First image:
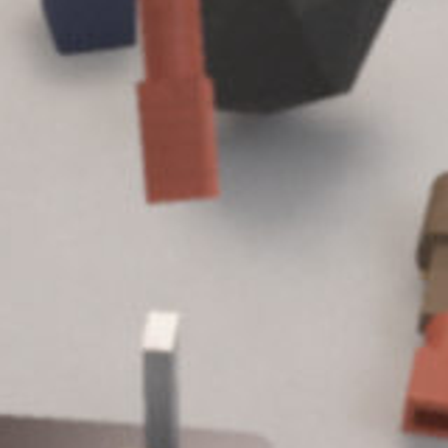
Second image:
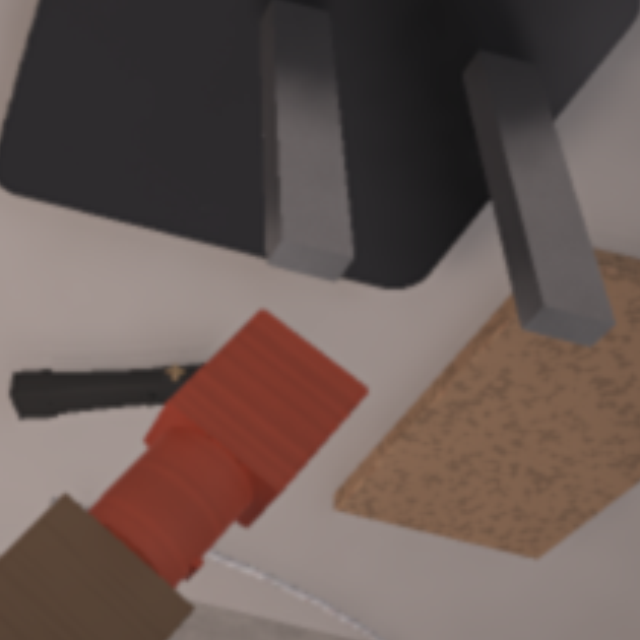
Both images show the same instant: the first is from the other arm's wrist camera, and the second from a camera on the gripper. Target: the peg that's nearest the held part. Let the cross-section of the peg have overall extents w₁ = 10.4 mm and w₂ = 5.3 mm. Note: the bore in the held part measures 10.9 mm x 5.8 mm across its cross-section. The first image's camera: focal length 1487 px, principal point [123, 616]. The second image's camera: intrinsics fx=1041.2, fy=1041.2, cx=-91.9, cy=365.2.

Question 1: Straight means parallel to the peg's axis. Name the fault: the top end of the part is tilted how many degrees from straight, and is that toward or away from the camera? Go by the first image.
33 degrees away from the camera
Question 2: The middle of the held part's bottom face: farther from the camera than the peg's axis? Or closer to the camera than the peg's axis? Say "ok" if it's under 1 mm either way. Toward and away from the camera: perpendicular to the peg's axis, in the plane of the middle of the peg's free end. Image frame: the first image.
Farther
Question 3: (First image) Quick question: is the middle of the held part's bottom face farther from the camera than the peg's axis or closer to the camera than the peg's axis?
Farther
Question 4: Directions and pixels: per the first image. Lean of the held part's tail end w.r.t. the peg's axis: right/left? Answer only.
Left
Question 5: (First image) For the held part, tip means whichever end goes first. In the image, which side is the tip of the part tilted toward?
Right
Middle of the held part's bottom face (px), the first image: [183, 201]
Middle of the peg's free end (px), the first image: [160, 330]
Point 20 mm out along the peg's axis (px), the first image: [158, 237]
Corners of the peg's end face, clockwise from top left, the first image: [149, 312], [178, 314], [171, 349], [142, 348]
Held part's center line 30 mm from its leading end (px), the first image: [169, 14]
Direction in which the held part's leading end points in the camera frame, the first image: [0.09, 0.96, 0.26]
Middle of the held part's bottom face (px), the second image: [298, 368]
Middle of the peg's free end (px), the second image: [309, 261]
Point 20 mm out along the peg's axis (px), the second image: [316, 367]
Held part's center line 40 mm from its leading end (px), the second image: [98, 583]
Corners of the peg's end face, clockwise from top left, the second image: [282, 239], [354, 257], [336, 282], [266, 264]
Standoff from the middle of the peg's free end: 24.6 mm
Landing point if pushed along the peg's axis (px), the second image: [292, 234]
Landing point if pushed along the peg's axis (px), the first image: [183, 317]
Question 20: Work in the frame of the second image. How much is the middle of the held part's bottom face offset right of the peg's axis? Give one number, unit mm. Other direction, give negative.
-2.1
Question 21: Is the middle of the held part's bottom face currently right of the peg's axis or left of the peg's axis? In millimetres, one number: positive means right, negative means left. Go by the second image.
-2.1
